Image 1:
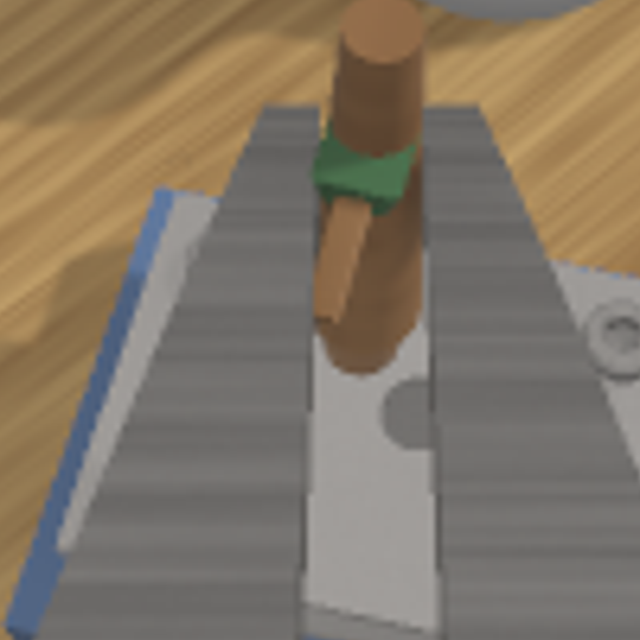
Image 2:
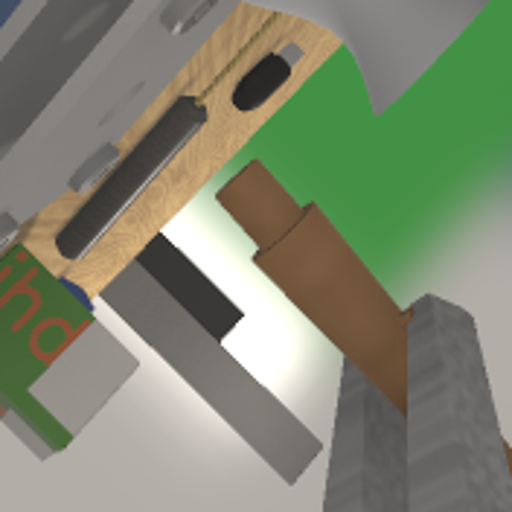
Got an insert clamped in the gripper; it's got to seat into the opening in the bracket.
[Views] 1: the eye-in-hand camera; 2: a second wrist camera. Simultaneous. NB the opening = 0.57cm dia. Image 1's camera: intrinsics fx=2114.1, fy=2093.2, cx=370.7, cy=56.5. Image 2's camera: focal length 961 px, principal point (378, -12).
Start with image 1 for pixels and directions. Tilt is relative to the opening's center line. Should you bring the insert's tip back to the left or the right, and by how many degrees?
The right, 6°

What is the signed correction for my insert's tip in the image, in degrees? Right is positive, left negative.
6°

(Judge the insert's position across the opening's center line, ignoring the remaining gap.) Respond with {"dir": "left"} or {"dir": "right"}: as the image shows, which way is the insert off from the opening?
{"dir": "left"}
